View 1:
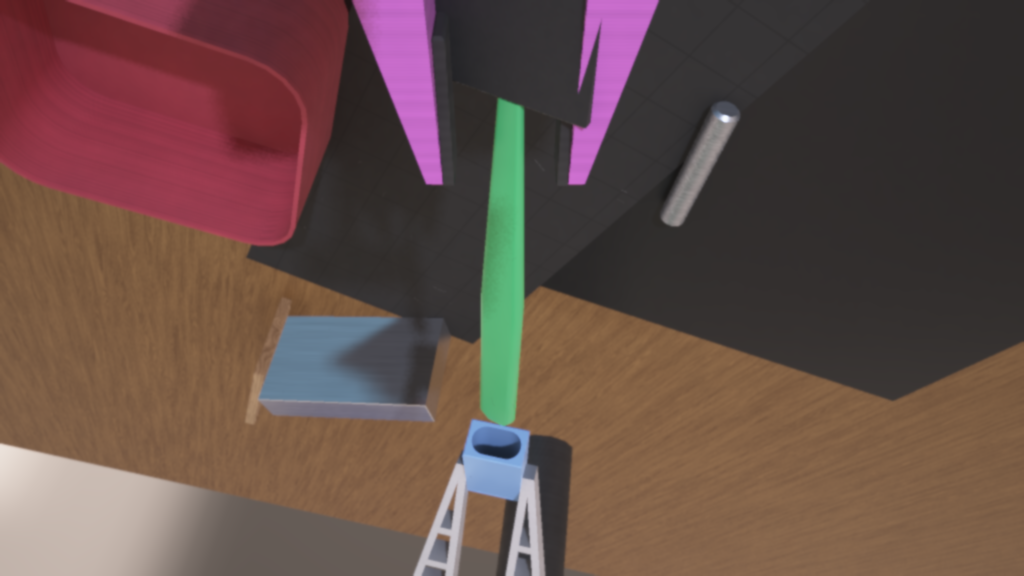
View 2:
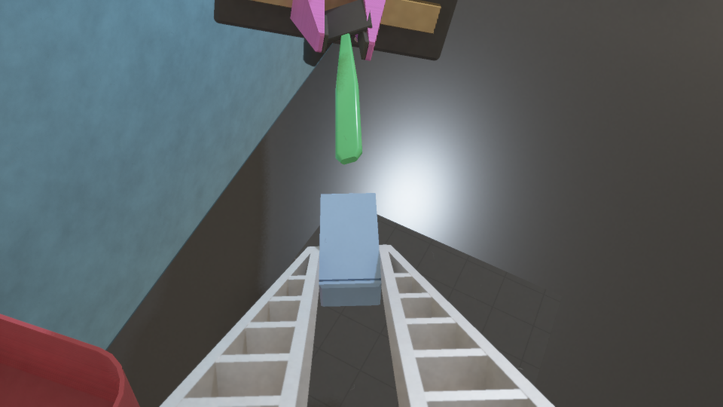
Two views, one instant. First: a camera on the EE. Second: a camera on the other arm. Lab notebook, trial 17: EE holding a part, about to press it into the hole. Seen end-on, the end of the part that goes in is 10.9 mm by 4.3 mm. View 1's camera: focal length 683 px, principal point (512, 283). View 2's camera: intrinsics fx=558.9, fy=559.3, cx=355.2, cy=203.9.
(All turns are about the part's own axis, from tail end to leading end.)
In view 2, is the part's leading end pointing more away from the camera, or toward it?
Toward

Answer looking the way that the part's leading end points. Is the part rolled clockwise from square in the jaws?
Yes

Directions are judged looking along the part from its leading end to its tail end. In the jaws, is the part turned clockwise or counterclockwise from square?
Counterclockwise

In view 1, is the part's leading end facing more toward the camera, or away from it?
Away
